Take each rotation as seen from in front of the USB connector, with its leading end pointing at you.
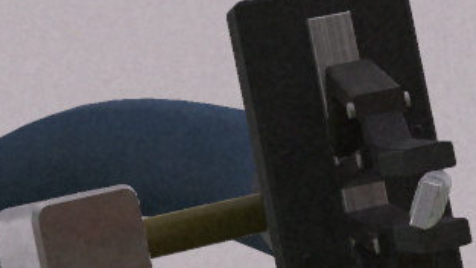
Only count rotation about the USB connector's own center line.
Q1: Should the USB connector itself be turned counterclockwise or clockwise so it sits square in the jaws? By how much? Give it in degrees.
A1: Counterclockwise, 29 deg
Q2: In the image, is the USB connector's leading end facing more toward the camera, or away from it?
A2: Toward
